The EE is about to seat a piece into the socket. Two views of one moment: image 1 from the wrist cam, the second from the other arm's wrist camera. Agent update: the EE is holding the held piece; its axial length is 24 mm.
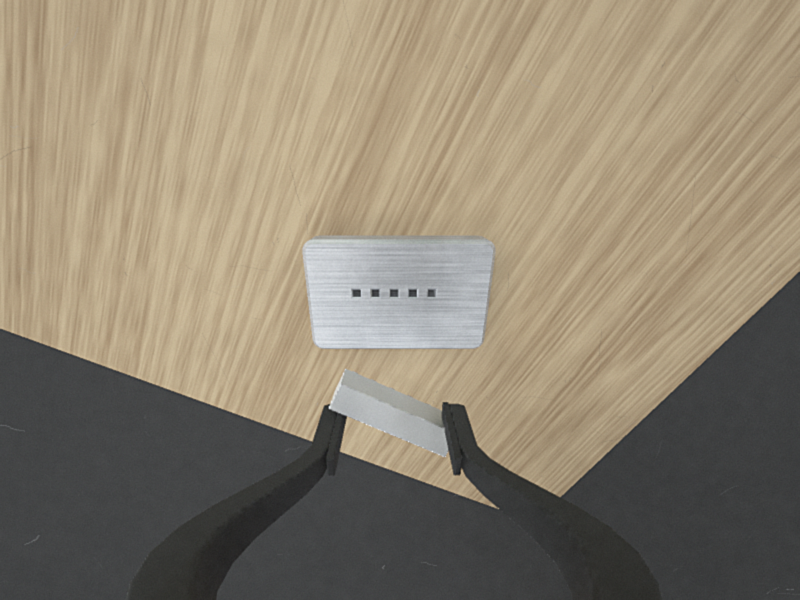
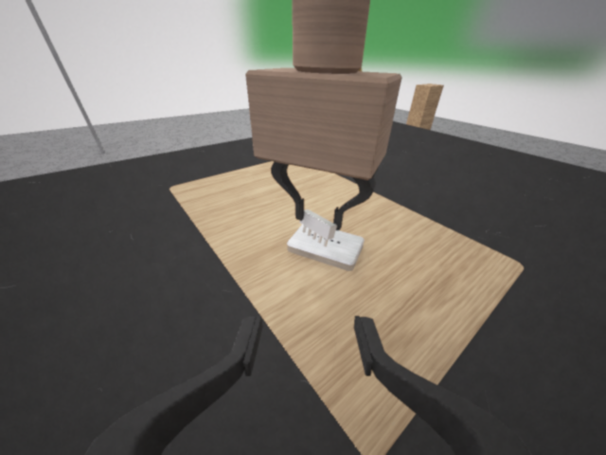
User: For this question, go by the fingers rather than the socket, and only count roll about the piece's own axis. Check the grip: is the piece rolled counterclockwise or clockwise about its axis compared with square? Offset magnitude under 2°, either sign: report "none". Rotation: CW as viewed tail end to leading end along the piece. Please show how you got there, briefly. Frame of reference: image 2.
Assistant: Across its leading end, its midline runs from (303, 231) to (325, 246)
Square in the fingers, that would run from (298, 233) to (329, 244)
So it's rolled about 25° clockwise
Answer: clockwise

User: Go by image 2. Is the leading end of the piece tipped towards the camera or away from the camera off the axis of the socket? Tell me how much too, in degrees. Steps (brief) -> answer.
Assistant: If it were straight, the piece would be seen about 51° from end-on
It's seen about 65° from end-on
Its tail end leans 65 - 51 = 14° away from the camera, so its leading end points towards the camera
Answer: towards, 14°

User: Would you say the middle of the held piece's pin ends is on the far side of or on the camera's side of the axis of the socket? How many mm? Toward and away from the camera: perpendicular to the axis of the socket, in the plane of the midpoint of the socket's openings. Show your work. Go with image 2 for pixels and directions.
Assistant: Image 2: leading end at (313, 239), socket at (325, 238)
Image 1: leading end at (390, 390), socket at (394, 293)
Let g be the gap along the axis, d the offset away from image 2's camera, and s the offset to the right in image 2
s ≈ -12.4 mm
In image 2 it looks -1.6 mm out along the axis: 0.79 g + 0.62 d + 0.02 s = -1.6
In image 1 it looks 38.6 mm out along the axis: 0.35 g - 0.88 d - 0.32 s = 38.6
Solving: g = 22.2 mm, d = -30.5 mm
Answer: camera's side, 30.5 mm

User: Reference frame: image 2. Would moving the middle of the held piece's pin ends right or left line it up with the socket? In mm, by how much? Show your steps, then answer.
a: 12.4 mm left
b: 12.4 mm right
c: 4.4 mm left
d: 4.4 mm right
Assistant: Leading end at (313, 239), socket at (325, 238)
Gap along the axis ≈ 22.3 mm
Pushed straight in, it lands at (313, 255)
Its miss has a component of 11.2 px left
Scale that way ≈ 0.9 px/mm
Offset = 11.2 / 0.9 = 12.4 mm
Answer: b

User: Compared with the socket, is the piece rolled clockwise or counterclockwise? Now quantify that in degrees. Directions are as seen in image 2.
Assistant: clockwise, 26°

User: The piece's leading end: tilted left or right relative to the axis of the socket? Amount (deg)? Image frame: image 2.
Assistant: left, 8°

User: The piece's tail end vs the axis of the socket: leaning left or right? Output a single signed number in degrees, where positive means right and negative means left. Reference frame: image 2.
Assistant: 8
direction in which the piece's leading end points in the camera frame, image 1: [-0.06, -0.11, 0.99]
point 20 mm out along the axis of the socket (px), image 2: (326, 224)
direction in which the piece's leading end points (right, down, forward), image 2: [-0.18, 0.90, 0.40]
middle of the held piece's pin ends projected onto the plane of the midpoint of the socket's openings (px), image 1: (391, 359)
